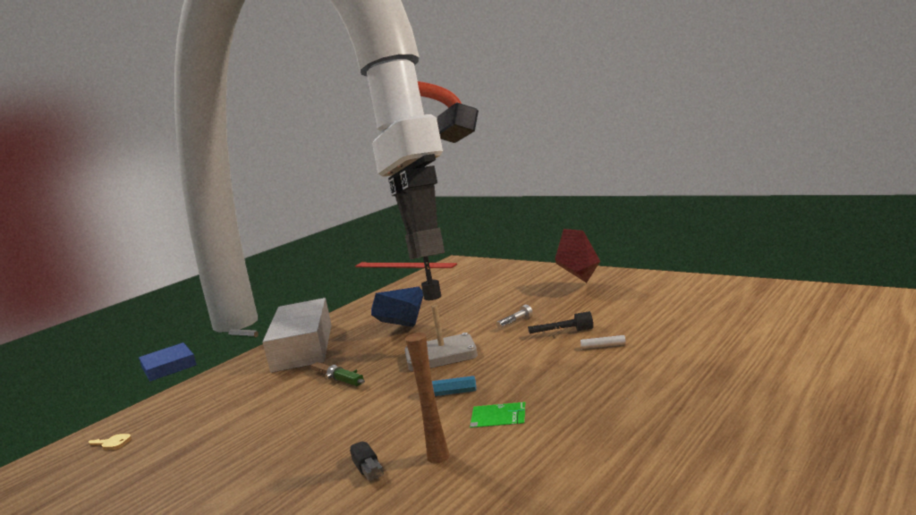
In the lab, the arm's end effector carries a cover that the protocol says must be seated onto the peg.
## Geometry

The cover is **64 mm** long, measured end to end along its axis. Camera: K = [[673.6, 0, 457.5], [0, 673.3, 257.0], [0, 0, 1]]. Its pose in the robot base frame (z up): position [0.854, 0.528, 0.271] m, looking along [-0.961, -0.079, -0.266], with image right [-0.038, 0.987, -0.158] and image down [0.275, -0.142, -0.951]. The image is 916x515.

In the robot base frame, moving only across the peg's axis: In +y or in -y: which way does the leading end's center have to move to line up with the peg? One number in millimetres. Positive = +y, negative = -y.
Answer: +0.1
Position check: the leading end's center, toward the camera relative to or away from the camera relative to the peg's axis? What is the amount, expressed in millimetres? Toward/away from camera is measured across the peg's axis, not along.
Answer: Unclear from this view: somewhere between 9.0 mm toward and 4.0 mm away. A closer look or another angle would help.
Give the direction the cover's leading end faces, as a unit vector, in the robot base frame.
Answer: [0.00, 0.00, -1.00]
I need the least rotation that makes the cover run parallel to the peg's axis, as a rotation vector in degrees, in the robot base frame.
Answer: [0, 0, 0]
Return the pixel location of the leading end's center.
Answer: [432, 297]
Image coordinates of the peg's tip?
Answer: [434, 306]
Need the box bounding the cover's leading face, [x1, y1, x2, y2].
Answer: [423, 294, 441, 300]
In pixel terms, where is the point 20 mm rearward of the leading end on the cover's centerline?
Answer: [429, 278]
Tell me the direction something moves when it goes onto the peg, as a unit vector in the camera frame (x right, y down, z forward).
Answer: [0.16, 0.95, 0.27]
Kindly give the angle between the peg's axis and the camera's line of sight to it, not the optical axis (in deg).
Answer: 71°
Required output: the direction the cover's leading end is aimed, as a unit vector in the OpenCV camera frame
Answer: [0.16, 0.95, 0.26]
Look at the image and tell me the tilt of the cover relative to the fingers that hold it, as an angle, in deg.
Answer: 15°
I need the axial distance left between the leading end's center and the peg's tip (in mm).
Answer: 9.0 mm
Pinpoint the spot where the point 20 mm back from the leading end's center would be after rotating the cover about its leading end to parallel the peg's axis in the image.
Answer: [429, 278]
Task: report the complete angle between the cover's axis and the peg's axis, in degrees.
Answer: 0°
